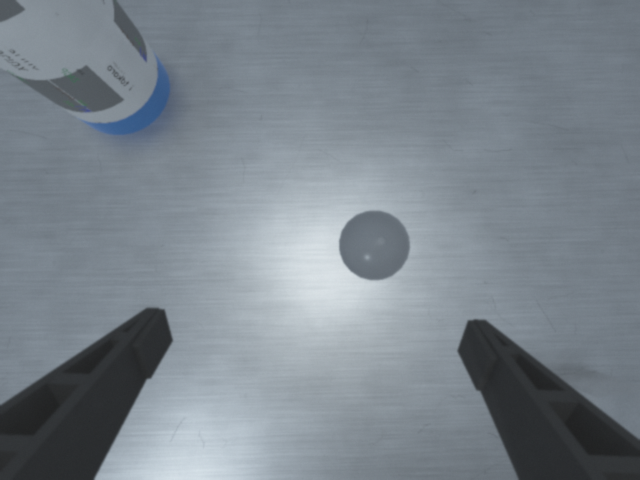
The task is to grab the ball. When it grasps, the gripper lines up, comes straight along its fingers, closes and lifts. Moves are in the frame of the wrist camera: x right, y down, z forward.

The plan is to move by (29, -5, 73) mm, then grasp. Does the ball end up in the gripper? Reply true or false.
false

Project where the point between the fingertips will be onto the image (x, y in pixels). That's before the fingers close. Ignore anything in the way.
(368, 282)

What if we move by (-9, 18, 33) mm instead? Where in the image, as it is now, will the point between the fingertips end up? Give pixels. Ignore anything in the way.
(295, 347)

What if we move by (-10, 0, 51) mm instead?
(296, 299)
